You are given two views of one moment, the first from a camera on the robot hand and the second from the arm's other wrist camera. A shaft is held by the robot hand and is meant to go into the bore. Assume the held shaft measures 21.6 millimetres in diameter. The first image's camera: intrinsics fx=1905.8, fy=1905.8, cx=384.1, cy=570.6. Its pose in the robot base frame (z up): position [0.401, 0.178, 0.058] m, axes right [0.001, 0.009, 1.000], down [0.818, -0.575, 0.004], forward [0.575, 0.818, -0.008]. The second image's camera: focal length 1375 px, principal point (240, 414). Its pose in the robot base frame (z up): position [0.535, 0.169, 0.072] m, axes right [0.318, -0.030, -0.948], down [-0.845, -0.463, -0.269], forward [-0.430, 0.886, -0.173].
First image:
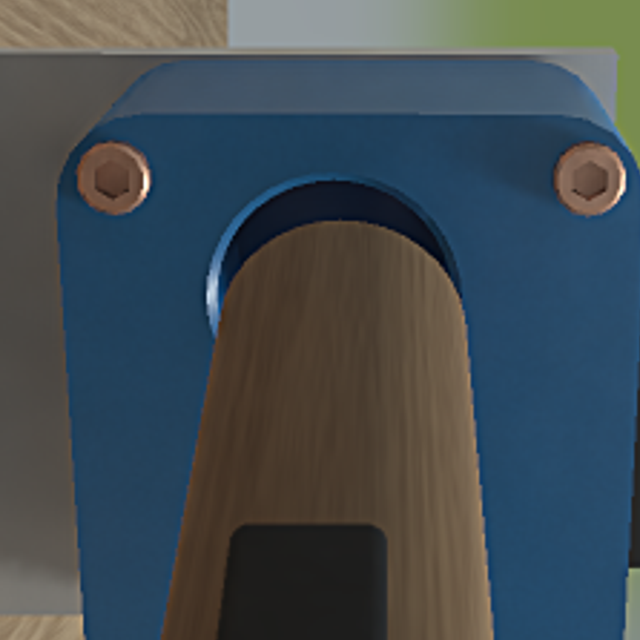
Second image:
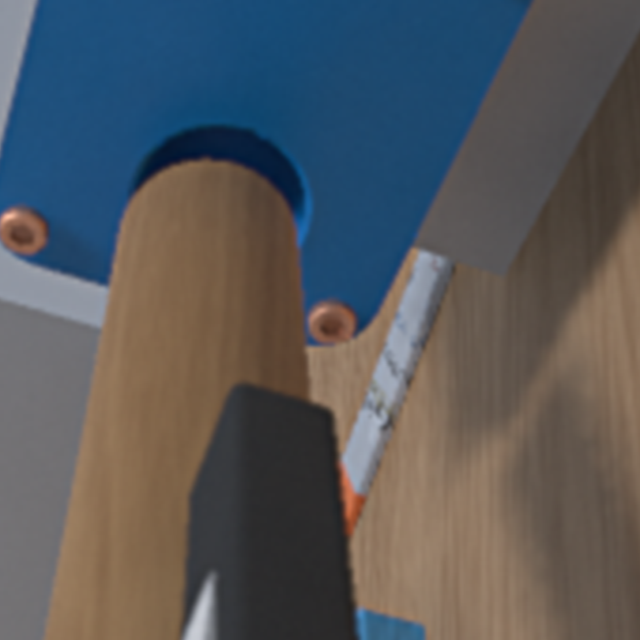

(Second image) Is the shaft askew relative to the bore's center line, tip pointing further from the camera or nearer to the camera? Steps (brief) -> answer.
Tip at (208, 245)
30 mm back along its center line: (202, 367)
If it were straight, that would be at (191, 402)
The difference has a component of 34.1 px nearer to the camera
At about 7.62 px/mm, that's 34.1 / 7.62 = 4.5 mm
Its tail end leans asin(4.5 / 30) = 9° that way, so its tip points further from the camera
So: Further

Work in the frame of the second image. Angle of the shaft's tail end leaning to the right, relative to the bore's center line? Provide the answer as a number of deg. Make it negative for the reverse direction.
1

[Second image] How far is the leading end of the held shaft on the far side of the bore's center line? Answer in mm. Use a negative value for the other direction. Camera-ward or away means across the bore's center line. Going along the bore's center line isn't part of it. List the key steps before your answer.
The second image: tip at (208, 245), bore at (219, 207)
The first image: tip at (342, 338), bore at (334, 300)
Let g be the gap along the axis, d the offset away from the second image's camera, and s the offset to the right in the second image
s ≈ -0.9 mm
In the second image it looks 4.7 mm out along the axis: 0.52 g + 0.86 d = 4.7
In the first image it looks 3.1 mm out along the axis: 0.25 g - 0.91 d + 0.34 s = 3.1
Solving: g = 10.5 mm, d = -0.9 mm
So: -0.9
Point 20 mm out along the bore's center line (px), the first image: (326, 361)
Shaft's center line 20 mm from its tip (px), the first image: (337, 444)
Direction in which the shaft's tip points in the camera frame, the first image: [0.00, -0.52, 0.86]
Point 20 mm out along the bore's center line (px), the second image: (210, 297)
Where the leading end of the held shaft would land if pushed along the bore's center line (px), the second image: (213, 200)
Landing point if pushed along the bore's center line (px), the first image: (345, 307)
